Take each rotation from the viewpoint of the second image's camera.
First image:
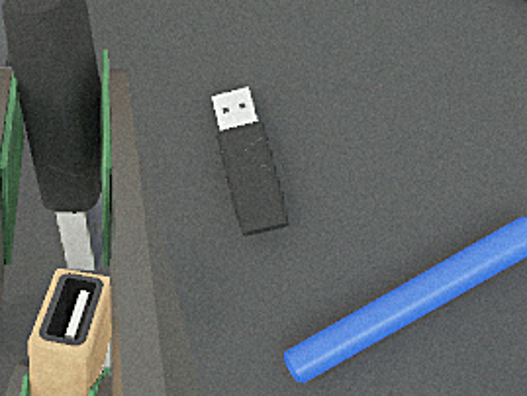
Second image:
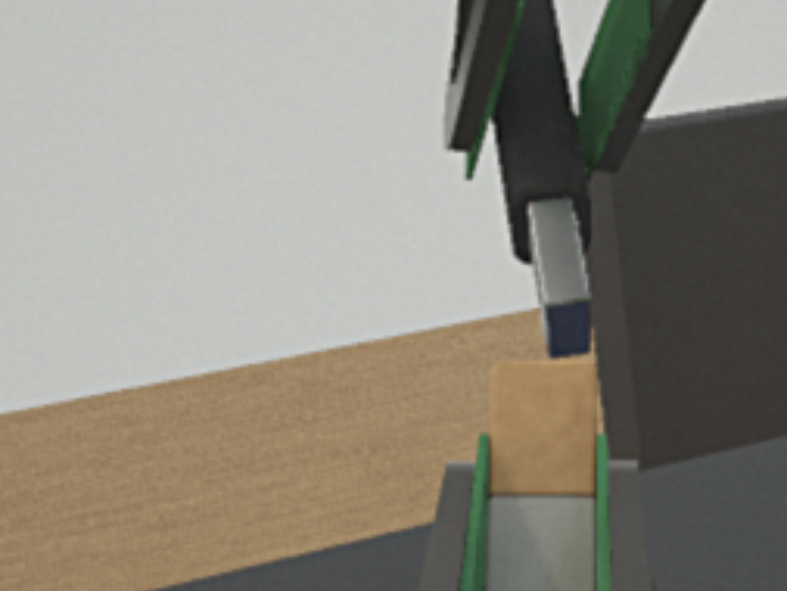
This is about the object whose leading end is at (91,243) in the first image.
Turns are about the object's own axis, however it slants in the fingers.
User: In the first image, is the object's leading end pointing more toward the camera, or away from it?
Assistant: Away
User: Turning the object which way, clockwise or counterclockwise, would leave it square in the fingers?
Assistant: Clockwise
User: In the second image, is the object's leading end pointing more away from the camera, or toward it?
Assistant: Toward
